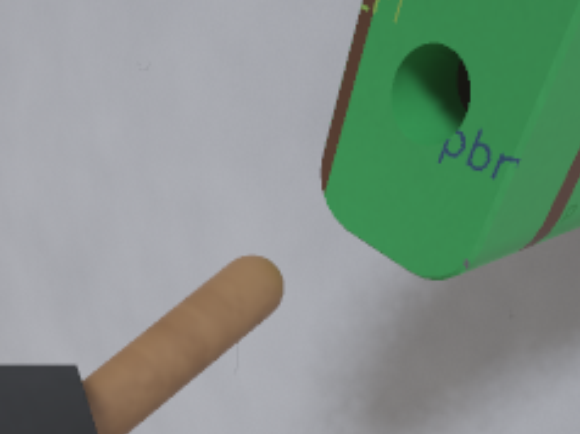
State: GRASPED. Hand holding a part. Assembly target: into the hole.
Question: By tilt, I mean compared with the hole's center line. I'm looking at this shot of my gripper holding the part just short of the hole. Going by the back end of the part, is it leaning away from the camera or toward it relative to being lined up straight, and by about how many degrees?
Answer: Away from the camera, 1.9°
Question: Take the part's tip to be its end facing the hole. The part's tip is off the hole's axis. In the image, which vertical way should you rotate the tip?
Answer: Down
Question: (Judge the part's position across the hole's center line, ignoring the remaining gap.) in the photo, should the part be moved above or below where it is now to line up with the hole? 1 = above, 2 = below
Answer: 1
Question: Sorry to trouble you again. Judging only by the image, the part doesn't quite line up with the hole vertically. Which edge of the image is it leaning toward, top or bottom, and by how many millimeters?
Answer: Bottom, 11.8 mm
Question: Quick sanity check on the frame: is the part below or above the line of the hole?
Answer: Below
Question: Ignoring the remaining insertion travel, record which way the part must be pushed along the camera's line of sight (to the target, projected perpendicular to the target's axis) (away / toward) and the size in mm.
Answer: Toward, 11.3 mm
